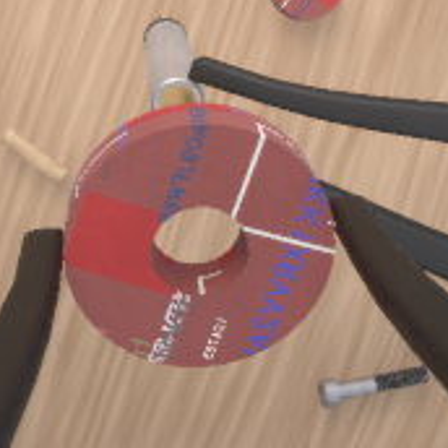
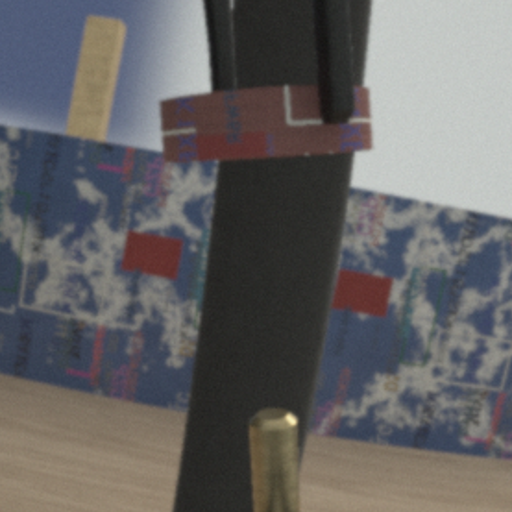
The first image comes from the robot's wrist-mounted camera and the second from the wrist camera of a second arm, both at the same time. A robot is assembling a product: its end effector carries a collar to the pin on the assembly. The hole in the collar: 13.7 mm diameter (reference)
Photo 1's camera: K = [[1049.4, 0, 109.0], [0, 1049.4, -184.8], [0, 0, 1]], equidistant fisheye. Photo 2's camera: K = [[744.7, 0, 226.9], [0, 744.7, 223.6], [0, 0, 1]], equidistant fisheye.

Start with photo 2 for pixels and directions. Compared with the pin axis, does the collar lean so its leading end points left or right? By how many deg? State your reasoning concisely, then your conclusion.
Leading end at [268, 155]
10 mm back along its center line: [264, 100]
If it were straight, that would be at [264, 100]
The difference has a component of 0.2 px left
At about 5.52 px/mm, that's 0.2 / 5.52 = 0.0 mm
Its rear end leans asin(0.0 / 10) = 0° that way
=> 0 degrees
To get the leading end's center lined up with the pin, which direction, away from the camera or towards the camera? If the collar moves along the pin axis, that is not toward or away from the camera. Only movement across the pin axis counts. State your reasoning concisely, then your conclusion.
Photo 2: leading end at [268, 155], pin at [272, 413]
Photo 1: leading end at [195, 222], pin at [184, 140]
Let g be the gap along the axis, d the offset away from photo 2's camera, and s the offset to the right in photo 2
s ≈ 1.8 mm
In photo 2 it looks 45.9 mm out along the axis: 0.93 g + 0.36 d = 45.9
In photo 1 it looks -0.7 mm across the axis (right is positive): -0.85 d + 0.52 s = -0.7
Solving: g = 48.6 mm, d = 1.9 mm
=> Towards
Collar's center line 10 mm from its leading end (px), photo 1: [199, 249]
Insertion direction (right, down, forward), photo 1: [0.01, 0.00, 1.00]
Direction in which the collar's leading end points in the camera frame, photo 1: [0.02, 0.00, 1.00]
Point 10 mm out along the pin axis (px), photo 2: [270, 364]
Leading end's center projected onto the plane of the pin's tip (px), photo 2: [282, 409]
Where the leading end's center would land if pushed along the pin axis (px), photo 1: [178, 128]
